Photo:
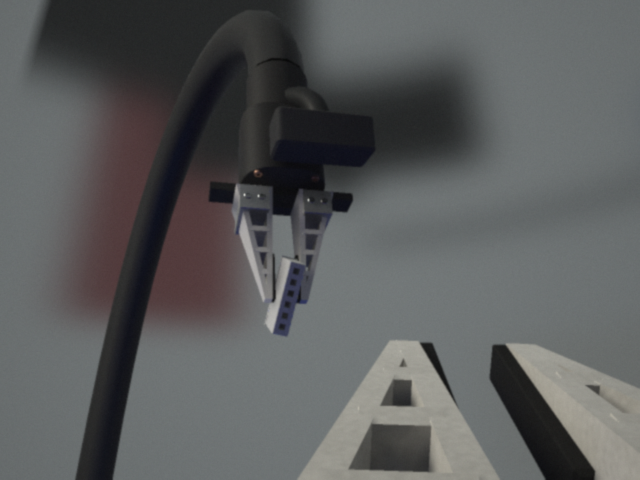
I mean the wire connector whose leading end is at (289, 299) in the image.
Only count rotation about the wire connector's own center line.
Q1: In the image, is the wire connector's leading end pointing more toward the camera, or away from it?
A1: Toward

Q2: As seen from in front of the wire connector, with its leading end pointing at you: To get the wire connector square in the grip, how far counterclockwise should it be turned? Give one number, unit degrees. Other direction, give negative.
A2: 10

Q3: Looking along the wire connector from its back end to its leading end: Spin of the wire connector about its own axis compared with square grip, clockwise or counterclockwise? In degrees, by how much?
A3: Counterclockwise, 10°

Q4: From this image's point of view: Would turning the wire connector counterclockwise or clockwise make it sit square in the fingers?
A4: Counterclockwise
